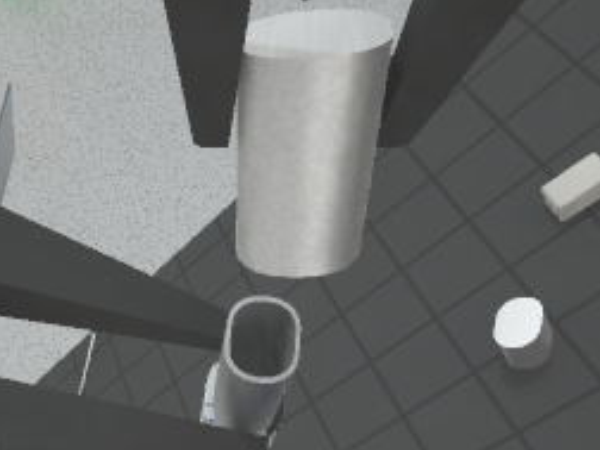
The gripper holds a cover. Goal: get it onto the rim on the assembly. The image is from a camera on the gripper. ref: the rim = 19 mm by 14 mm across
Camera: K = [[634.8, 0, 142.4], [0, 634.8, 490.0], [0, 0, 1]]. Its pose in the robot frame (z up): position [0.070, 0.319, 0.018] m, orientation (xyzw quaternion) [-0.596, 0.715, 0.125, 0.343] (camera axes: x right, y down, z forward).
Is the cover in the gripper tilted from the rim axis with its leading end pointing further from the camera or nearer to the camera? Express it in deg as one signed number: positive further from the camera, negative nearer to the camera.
-22
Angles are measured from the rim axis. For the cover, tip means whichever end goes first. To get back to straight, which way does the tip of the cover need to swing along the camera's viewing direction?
Away from the camera
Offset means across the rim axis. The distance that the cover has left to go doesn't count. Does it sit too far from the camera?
No.
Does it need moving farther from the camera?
Yes.
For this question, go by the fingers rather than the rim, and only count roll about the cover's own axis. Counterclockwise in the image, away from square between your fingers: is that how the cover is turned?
No
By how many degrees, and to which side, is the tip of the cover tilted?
13° to the right
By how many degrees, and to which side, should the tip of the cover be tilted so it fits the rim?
13° to the left
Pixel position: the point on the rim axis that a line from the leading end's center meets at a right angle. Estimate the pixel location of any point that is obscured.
(298, 224)
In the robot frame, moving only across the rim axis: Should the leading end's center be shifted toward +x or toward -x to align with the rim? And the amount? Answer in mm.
+x, 2.8 mm
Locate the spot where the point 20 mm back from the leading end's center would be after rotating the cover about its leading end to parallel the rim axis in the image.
(336, 118)
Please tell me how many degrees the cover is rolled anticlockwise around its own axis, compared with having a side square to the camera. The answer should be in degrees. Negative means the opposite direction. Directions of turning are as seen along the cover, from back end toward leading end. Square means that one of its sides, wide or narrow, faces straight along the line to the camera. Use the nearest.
2
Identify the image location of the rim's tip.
(262, 338)
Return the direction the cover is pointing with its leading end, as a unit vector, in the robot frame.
[-0.40, 0.53, -0.75]
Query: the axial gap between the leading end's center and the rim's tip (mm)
30.2 mm
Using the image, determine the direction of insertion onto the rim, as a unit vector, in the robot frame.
[0.02, 0.63, -0.77]
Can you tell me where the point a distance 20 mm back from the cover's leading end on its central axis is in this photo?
(309, 80)
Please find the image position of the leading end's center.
(297, 240)
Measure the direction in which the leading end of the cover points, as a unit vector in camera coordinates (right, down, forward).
[0.10, 0.68, 0.72]
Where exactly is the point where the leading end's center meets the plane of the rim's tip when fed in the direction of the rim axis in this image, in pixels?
(261, 351)
